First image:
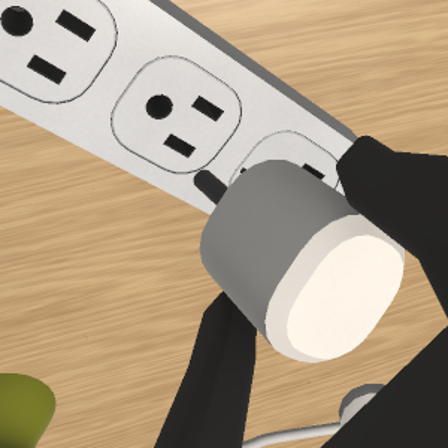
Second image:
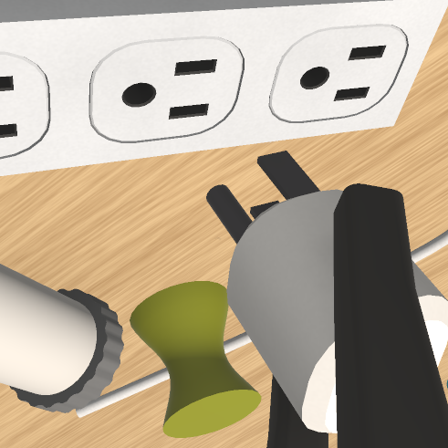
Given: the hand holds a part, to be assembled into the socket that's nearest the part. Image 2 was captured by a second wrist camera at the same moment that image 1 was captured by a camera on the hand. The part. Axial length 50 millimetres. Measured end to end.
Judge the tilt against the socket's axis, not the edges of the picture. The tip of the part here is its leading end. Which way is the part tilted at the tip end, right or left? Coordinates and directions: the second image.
Left
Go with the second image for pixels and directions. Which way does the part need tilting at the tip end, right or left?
Right
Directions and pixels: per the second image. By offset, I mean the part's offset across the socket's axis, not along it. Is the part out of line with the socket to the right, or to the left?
right
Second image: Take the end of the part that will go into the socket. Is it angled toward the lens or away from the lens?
Away from the lens
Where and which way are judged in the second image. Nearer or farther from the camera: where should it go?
nearer
